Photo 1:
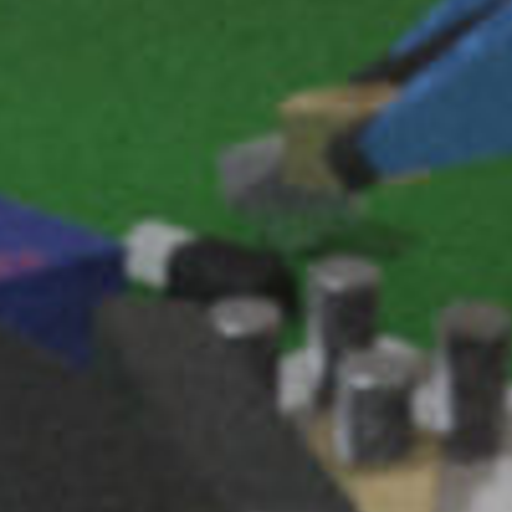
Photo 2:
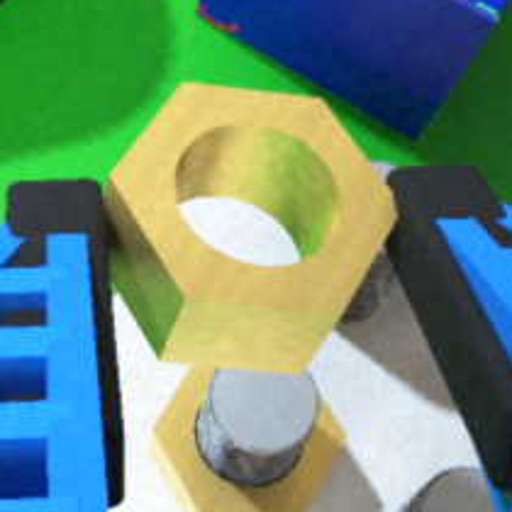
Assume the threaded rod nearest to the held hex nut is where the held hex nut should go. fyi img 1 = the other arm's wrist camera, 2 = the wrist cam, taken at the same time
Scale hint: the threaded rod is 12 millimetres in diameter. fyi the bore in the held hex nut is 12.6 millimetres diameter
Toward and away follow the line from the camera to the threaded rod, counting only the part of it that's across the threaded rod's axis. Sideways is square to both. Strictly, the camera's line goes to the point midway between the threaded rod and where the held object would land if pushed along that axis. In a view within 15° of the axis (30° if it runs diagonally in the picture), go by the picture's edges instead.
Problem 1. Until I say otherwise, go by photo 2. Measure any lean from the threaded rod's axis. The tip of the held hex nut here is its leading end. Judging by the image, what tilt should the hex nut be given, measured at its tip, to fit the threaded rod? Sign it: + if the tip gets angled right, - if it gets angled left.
5°
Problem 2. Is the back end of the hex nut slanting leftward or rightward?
It slants rightward.
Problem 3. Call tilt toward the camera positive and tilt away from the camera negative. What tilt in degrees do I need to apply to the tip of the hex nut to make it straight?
-9°
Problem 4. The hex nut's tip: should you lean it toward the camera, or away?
away
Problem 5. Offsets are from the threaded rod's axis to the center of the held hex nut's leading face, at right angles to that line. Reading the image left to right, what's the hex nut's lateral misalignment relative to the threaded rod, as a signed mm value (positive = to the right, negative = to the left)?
-7.3 mm
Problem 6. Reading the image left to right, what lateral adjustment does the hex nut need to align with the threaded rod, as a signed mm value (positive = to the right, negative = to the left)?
+7.3 mm
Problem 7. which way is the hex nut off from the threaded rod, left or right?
left
